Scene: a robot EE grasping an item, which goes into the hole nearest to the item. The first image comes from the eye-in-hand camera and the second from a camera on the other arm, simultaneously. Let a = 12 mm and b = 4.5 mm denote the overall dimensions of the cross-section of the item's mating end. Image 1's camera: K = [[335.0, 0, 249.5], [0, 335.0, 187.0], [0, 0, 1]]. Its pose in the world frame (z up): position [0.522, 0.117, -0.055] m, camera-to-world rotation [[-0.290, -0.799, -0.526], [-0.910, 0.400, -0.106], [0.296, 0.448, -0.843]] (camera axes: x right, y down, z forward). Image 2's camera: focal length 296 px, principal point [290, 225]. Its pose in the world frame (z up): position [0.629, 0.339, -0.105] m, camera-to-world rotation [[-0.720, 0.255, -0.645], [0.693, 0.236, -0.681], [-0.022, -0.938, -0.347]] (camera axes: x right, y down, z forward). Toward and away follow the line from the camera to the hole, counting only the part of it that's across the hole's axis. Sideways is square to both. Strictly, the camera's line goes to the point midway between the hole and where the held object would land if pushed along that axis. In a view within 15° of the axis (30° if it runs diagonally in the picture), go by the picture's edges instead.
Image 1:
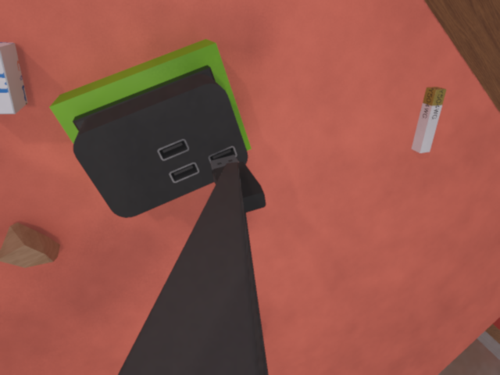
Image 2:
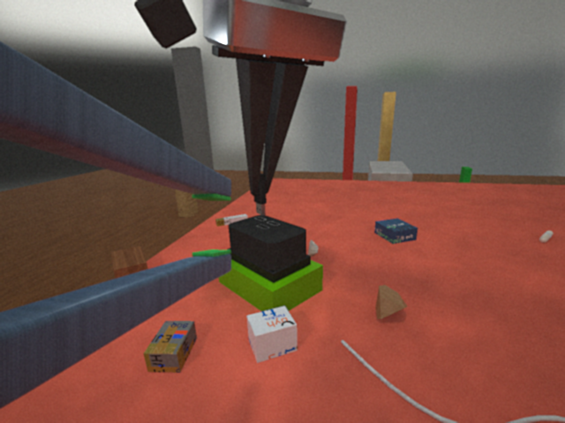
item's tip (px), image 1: [223, 161]
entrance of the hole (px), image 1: [222, 156]
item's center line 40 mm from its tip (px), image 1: [247, 202]
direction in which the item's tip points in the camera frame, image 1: [-0.30, -0.45, 0.84]
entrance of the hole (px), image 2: [260, 218]
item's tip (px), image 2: [260, 213]
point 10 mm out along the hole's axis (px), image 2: [259, 209]
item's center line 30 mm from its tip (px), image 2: [259, 185]
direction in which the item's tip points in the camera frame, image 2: [0.02, 0.94, 0.35]
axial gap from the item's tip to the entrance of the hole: 5.9 mm
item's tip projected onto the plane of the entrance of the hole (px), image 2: [261, 219]
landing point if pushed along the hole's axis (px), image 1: [220, 157]
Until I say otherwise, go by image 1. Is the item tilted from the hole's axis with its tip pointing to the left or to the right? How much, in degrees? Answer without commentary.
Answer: 0°
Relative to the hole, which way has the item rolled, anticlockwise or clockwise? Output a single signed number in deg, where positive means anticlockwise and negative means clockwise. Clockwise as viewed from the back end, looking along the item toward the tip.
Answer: -9
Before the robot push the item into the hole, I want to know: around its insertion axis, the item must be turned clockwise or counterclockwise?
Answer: Counterclockwise
